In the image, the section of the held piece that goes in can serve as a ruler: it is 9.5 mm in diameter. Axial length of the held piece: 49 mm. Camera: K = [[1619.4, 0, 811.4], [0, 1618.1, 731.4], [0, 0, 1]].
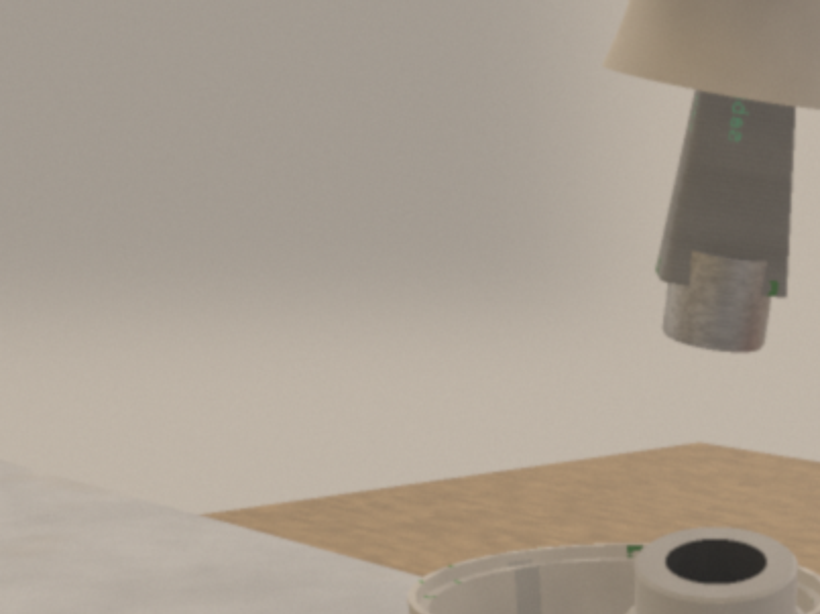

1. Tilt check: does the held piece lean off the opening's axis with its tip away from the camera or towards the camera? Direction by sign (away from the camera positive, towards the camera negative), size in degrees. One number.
-7
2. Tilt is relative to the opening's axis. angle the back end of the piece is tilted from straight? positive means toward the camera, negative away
-7°
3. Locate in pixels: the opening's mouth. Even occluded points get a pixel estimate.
[716, 561]
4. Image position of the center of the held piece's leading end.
[713, 339]
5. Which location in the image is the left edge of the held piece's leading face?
[664, 332]
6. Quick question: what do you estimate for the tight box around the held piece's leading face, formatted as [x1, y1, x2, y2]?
[664, 327, 761, 352]
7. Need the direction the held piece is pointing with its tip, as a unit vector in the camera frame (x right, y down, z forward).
[-0.16, 0.90, 0.42]
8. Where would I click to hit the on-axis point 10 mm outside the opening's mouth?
[716, 467]
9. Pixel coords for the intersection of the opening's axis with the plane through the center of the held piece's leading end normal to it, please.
[716, 341]
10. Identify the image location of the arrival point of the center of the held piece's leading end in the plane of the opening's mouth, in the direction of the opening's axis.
[713, 559]
